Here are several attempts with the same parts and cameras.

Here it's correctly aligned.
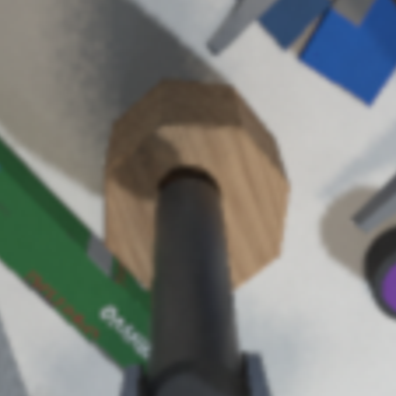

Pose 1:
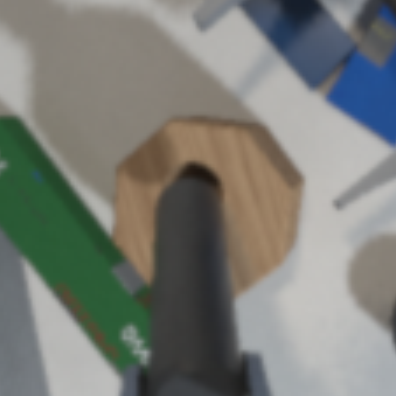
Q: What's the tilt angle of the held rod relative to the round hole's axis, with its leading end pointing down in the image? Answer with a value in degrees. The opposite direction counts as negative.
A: -16

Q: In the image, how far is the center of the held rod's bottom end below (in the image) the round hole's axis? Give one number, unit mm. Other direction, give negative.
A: 2.2

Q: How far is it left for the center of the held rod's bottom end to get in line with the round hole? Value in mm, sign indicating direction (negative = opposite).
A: 3.6

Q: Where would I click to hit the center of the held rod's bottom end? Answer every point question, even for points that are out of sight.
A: (189, 209)

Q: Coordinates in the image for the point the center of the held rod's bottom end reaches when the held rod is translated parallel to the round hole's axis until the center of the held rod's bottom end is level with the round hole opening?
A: (203, 201)

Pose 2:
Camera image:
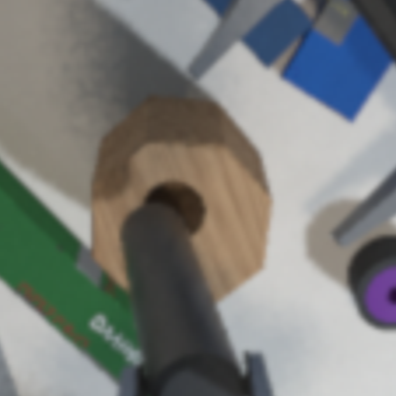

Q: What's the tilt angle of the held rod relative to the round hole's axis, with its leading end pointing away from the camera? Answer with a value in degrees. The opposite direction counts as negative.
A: 5

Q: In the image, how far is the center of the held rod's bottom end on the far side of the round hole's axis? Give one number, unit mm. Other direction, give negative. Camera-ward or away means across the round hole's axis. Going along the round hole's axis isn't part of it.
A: 1.0

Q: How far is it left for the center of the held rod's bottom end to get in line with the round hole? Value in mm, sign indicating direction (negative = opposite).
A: -6.6

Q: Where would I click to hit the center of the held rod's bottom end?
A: (153, 234)

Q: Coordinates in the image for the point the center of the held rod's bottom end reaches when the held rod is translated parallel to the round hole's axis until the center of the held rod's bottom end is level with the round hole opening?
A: (154, 213)

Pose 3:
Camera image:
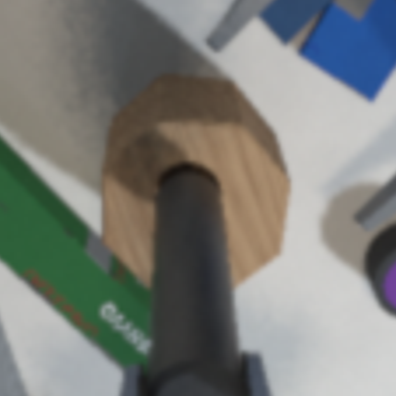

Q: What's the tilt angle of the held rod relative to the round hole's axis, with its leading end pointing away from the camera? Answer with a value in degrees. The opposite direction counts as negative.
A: 0

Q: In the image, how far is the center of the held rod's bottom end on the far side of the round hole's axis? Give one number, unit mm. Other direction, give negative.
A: 0.0

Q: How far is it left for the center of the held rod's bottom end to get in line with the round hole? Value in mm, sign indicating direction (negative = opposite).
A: 0.1

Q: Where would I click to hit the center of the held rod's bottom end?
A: (189, 204)

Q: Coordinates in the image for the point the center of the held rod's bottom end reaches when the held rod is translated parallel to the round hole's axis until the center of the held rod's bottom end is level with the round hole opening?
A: (188, 194)

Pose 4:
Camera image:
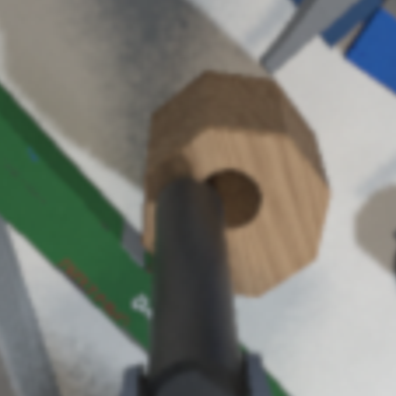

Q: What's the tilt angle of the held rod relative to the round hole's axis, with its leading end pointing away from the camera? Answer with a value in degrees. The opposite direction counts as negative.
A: 5

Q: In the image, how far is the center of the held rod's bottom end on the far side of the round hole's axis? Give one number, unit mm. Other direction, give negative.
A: -0.7

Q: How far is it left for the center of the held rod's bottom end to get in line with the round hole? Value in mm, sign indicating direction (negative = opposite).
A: -12.9

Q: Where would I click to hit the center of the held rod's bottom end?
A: (189, 209)

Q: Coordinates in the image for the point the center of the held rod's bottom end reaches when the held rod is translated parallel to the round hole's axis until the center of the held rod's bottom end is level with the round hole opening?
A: (189, 198)

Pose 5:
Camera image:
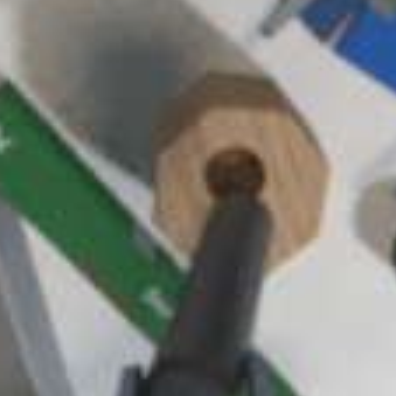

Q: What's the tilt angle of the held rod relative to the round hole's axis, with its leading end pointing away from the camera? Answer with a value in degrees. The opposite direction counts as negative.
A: 2

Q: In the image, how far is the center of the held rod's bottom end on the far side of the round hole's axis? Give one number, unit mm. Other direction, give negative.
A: 4.6

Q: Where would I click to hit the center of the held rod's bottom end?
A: (241, 223)

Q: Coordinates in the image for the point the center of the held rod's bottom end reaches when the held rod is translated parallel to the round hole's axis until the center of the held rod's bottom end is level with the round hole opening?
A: (235, 190)

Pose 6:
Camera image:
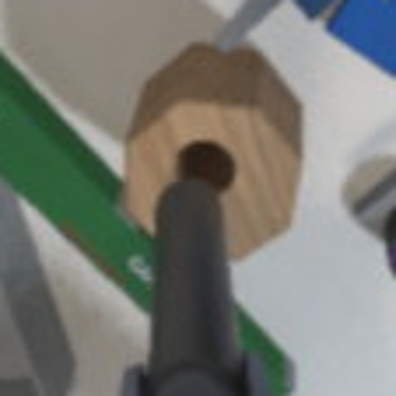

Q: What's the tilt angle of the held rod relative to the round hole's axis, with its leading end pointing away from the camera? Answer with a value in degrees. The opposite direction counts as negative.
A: 9

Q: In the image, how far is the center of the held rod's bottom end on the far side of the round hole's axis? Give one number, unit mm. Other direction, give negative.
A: -1.1

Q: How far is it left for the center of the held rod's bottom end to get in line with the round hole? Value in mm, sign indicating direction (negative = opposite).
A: -2.9

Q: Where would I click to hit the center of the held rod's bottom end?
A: (189, 209)

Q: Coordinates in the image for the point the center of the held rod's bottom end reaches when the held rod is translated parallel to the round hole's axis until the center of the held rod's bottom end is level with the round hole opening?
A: (197, 164)

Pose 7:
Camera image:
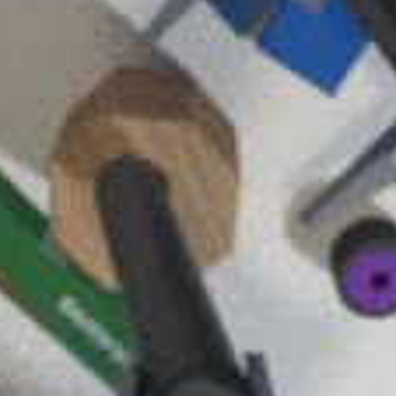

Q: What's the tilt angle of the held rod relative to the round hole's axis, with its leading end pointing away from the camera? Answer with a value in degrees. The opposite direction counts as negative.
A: 0

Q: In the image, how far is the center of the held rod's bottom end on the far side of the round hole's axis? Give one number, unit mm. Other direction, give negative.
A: -3.9

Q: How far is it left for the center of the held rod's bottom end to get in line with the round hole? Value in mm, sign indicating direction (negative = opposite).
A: -3.0

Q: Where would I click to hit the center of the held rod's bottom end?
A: (127, 187)

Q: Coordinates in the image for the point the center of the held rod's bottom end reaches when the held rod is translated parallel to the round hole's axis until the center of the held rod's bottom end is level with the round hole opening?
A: (128, 176)
